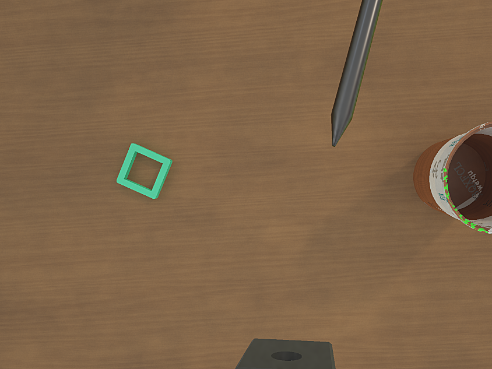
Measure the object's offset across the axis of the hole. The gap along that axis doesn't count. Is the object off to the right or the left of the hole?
It's off to the right.
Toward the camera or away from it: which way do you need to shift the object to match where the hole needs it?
Toward
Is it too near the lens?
No
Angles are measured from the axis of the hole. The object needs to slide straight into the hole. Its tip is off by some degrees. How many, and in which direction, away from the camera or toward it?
10 degrees, toward the camera.
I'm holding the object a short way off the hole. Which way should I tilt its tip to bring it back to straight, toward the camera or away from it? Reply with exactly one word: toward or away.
away
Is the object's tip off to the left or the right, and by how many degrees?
The left, 14°
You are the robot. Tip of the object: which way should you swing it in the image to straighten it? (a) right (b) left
a
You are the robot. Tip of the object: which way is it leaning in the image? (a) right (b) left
b
